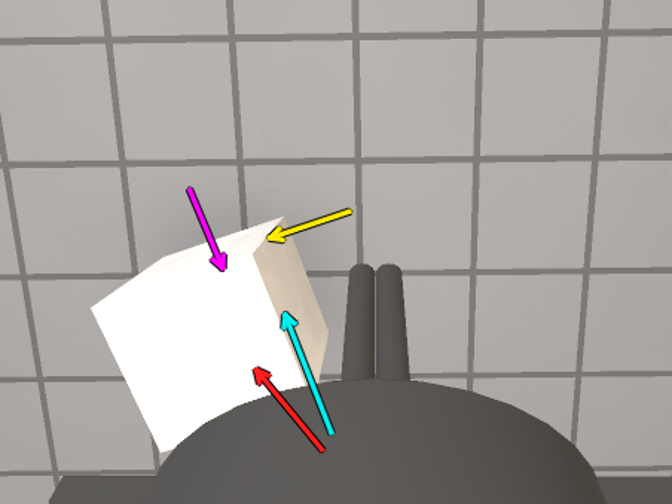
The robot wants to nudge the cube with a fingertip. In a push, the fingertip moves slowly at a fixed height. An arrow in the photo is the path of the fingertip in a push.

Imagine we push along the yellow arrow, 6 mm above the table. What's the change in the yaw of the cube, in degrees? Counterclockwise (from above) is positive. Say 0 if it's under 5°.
7
